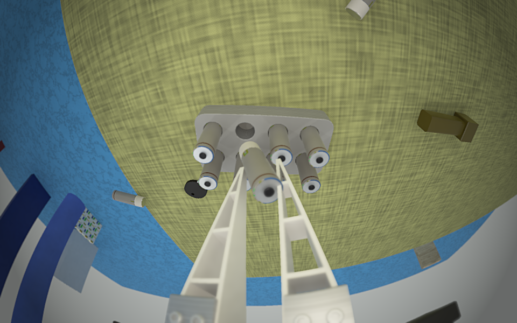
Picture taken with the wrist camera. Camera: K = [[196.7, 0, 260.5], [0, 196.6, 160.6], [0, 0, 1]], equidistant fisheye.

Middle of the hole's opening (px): [245, 131]
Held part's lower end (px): [249, 151]
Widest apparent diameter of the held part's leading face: 21 px
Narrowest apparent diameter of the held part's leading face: 19 px
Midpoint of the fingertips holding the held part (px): [260, 166]
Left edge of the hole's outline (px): [235, 130]
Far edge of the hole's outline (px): [244, 139]
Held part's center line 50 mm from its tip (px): [268, 191]
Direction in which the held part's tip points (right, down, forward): [-0.23, -0.41, 0.88]
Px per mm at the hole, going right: 1.3
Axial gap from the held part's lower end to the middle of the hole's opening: 23 mm
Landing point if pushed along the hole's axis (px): [250, 133]
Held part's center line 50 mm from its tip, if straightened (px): [244, 210]
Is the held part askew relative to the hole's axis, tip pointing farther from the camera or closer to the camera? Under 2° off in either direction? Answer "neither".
Farther
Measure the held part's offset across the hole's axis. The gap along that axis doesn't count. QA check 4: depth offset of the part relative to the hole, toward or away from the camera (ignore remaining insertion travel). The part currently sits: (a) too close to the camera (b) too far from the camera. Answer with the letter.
b
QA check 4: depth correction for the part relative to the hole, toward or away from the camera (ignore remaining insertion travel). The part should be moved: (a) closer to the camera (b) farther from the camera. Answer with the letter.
a
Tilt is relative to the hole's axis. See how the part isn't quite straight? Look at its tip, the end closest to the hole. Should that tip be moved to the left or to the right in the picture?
Right
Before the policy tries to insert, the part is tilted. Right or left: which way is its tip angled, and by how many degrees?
Left, 11 degrees
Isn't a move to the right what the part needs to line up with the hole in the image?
No
